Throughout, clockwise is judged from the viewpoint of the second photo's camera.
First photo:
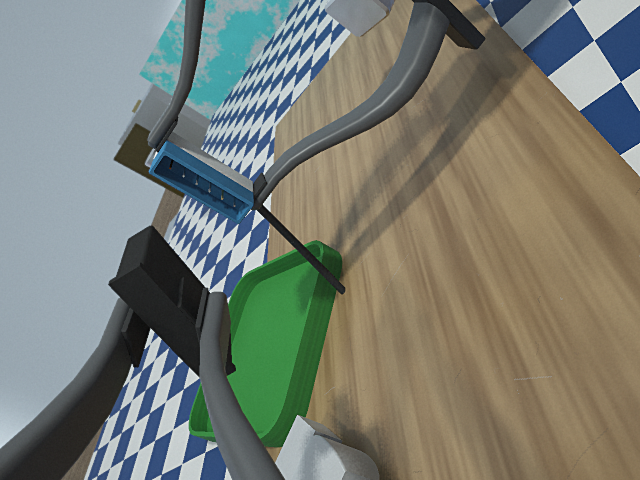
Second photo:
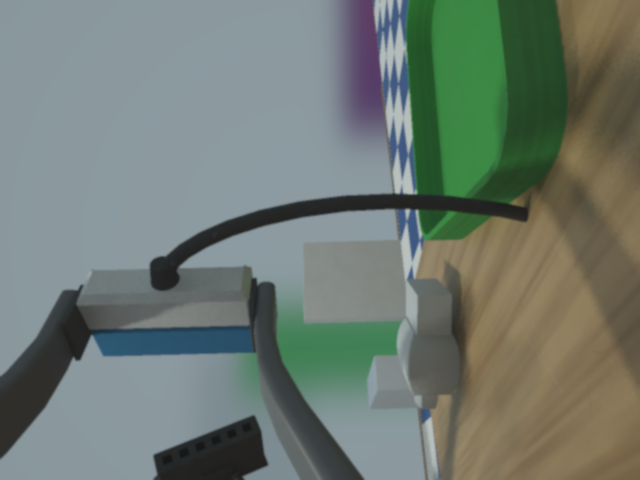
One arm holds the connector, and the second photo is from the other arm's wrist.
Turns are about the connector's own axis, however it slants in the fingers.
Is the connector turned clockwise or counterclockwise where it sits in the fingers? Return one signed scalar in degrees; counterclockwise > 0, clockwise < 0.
-27
